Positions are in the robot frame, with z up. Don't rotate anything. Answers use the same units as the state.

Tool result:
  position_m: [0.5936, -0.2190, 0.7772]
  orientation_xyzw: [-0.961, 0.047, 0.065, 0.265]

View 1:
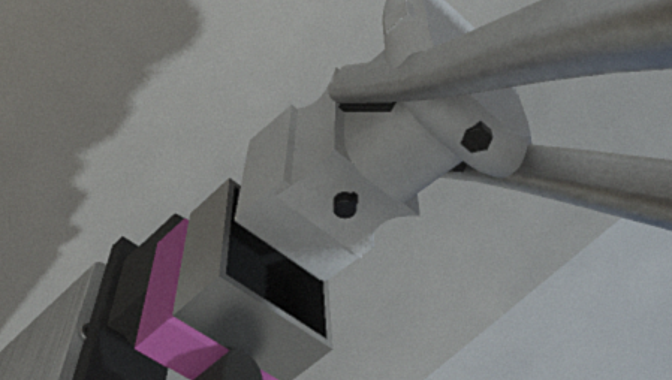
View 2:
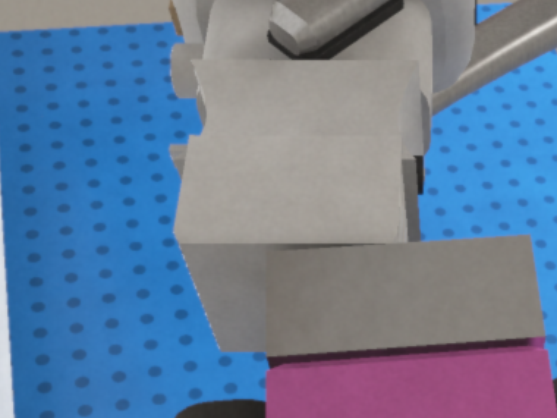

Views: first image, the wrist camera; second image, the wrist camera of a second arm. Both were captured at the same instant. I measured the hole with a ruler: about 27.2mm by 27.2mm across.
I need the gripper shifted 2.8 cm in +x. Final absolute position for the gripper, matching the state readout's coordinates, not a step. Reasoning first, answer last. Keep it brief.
Now at [0.5936, -0.2190, 0.7772]
Move by [0.0280, 0.0000, 0.0000]
x: 0.5936 + 0.0280 = 0.6216
y: -0.2190 + 0.0000 = -0.2190
z: 0.7772 + 0.0000 = 0.7772
Final answer: [0.6216, -0.2190, 0.7772]
